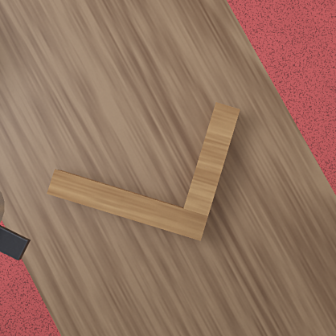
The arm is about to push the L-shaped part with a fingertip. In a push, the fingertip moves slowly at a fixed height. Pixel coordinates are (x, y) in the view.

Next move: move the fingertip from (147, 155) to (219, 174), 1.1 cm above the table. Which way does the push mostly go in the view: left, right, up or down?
right

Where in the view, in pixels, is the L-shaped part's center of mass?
(163, 185)

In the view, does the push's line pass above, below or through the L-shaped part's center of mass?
Above it

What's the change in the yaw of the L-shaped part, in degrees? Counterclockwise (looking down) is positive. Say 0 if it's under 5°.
-11
